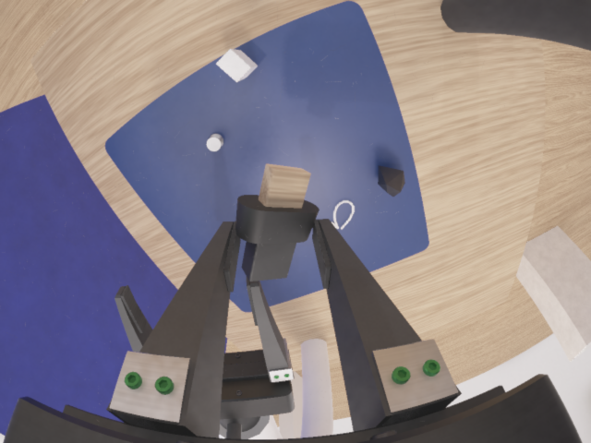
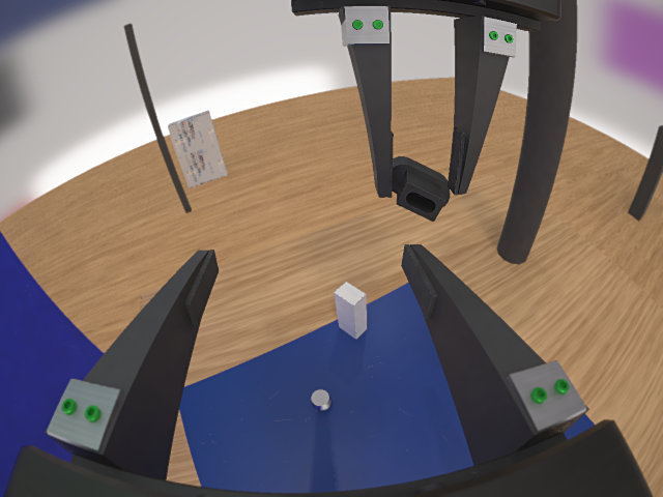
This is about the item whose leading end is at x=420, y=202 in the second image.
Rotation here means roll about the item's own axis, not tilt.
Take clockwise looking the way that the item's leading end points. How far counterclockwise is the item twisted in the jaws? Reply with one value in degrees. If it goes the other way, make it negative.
24.5

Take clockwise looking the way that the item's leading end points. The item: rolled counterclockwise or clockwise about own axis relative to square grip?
Counterclockwise

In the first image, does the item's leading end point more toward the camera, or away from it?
Away
